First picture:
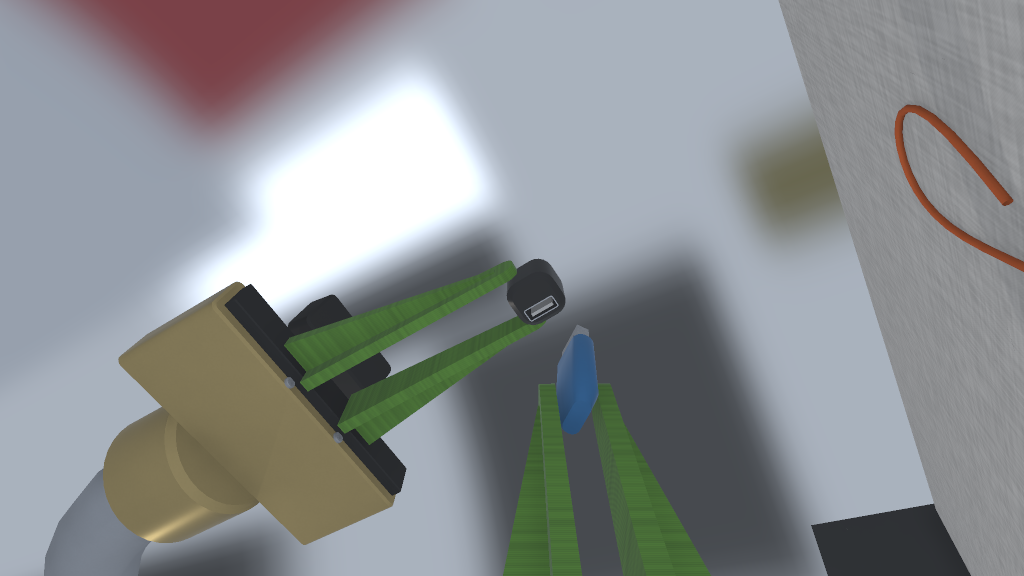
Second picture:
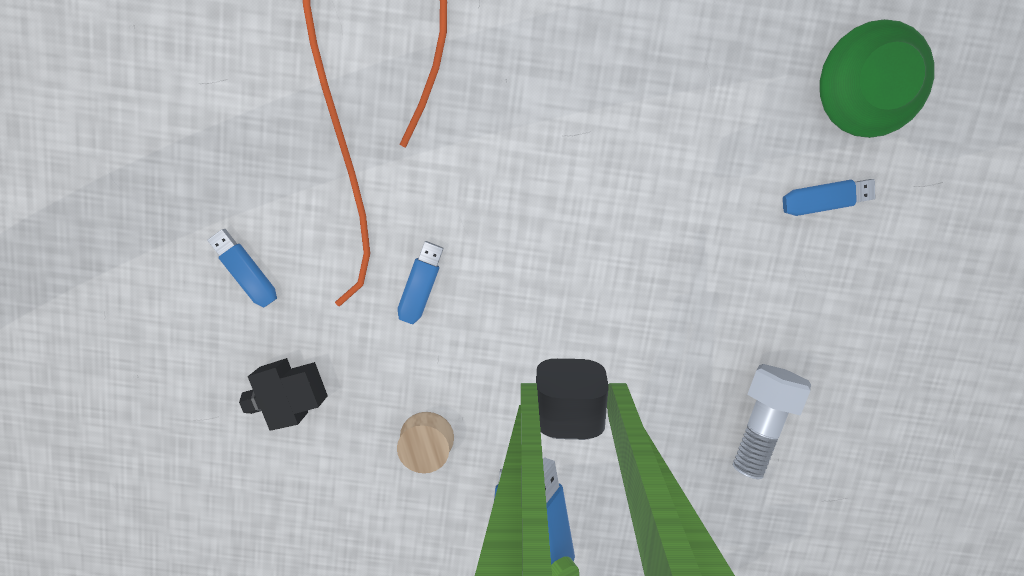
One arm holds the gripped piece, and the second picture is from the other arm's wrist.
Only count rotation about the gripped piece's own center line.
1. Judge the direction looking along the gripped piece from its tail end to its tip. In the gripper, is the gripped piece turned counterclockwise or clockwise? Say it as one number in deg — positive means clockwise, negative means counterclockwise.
+25
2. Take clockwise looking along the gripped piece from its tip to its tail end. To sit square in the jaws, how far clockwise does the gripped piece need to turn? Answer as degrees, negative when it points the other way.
+25
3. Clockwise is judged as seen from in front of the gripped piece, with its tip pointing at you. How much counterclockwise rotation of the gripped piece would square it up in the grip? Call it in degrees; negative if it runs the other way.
-25
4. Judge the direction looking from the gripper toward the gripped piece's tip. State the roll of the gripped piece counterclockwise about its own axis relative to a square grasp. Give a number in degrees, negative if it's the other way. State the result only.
-25
